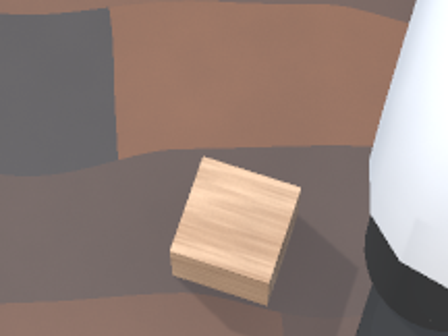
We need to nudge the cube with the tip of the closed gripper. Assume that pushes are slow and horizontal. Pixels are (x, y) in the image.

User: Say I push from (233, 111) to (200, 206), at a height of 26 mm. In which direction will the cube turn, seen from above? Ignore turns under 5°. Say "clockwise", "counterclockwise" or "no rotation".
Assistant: counterclockwise

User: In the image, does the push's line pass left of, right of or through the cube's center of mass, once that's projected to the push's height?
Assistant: Left of it

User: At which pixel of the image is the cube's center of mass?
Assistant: (235, 232)

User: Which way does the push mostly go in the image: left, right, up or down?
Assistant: down
